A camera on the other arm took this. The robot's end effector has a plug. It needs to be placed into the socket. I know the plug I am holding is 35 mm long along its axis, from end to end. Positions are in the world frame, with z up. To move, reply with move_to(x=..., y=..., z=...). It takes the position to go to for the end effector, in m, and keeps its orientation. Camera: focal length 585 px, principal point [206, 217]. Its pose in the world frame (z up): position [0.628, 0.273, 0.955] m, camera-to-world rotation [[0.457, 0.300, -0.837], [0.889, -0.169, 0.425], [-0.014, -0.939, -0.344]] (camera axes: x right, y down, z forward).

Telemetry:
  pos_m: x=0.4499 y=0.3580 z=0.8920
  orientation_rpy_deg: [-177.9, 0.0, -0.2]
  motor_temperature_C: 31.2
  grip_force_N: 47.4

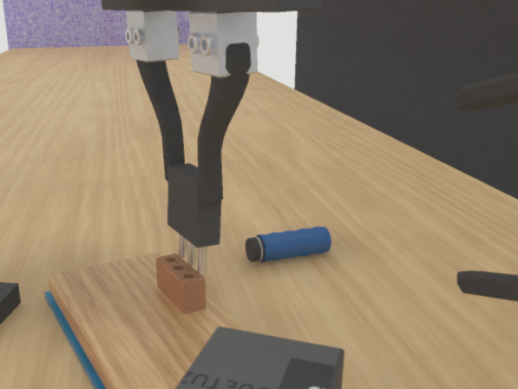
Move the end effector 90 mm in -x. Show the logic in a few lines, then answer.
Now at x=0.4499 y=0.3580 z=0.8920
Move by x=-0.0900 y=0.0000 z=0.0000
x: 0.4499 - 0.0900 = 0.3599
y: 0.3580 + 0.0000 = 0.3580
z: 0.8920 + 0.0000 = 0.8920
Answer: move_to(x=0.3599, y=0.3580, z=0.8920)
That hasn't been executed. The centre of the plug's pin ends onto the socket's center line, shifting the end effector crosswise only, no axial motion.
move_to(x=0.4485, y=0.3536, z=0.8920)
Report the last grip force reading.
47.4 N
